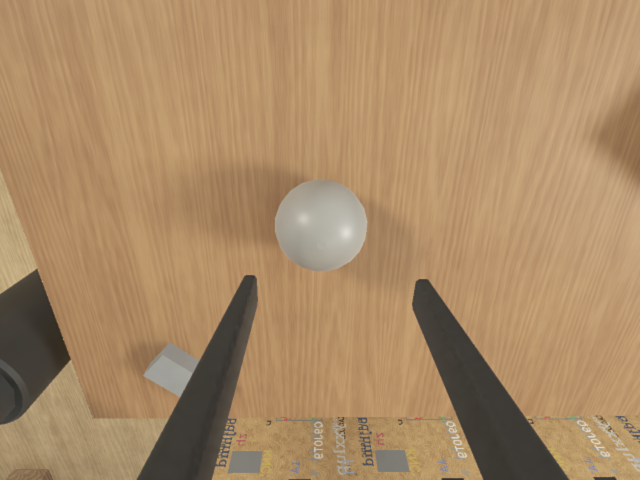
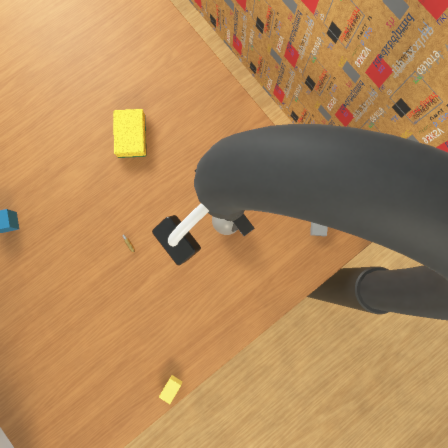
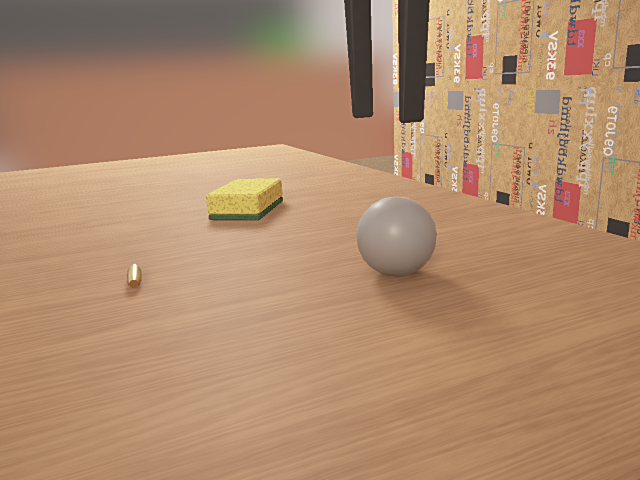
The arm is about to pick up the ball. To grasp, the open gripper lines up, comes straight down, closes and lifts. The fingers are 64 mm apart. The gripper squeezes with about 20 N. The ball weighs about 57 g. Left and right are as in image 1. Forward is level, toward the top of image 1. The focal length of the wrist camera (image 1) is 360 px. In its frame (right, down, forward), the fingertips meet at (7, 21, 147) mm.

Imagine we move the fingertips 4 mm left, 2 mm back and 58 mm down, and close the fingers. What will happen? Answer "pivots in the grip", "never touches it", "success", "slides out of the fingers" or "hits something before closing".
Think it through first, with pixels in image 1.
Open fingertips: (266, 237) and (380, 240)
Their height above the table: 52 mm
Way in: clear.
The fingers overlap it by 5 mm from their tips.
They meet a corner or a slope.
That's too steep for friction to hold.
Answer: slides out of the fingers
